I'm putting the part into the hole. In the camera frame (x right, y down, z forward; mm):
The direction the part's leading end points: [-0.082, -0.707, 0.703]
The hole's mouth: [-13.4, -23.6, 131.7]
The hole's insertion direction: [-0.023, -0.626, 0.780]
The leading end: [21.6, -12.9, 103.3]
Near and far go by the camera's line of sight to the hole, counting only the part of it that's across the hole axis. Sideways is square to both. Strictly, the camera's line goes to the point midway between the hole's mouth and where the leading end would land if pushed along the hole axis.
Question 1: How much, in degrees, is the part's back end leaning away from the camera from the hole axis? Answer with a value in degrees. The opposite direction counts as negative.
7

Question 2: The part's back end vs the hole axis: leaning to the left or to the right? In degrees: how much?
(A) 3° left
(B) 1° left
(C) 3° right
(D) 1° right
C

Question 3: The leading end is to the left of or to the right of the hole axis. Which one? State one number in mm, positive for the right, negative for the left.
35.2

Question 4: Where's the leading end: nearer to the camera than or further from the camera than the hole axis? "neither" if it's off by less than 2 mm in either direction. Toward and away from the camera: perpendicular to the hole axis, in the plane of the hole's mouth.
nearer
